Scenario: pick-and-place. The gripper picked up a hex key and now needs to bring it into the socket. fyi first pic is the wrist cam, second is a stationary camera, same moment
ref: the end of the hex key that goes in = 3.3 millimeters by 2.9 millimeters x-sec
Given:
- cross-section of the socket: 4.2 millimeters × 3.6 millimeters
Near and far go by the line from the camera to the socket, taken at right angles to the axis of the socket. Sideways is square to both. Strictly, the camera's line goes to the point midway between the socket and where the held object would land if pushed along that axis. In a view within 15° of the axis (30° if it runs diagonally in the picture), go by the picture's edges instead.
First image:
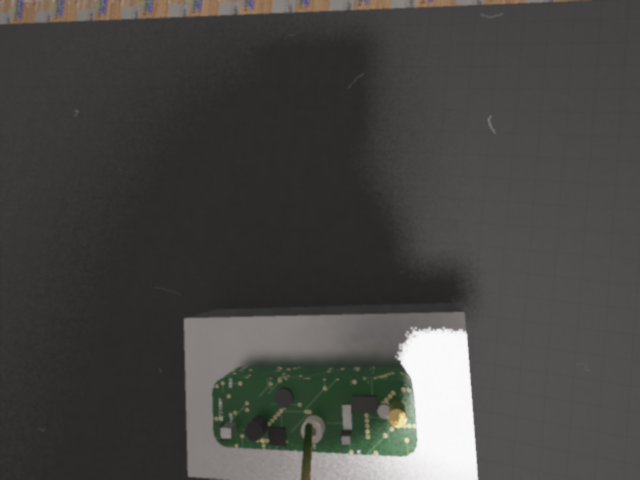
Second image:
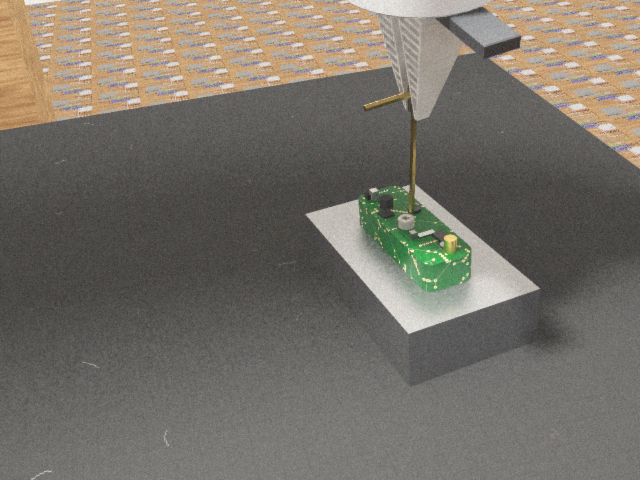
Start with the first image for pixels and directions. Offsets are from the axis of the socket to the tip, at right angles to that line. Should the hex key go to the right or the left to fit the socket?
It should go to the right.

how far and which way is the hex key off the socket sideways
1.8 mm left

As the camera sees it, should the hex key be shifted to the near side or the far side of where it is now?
the far side

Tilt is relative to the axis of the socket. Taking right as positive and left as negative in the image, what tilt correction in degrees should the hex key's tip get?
11.9°
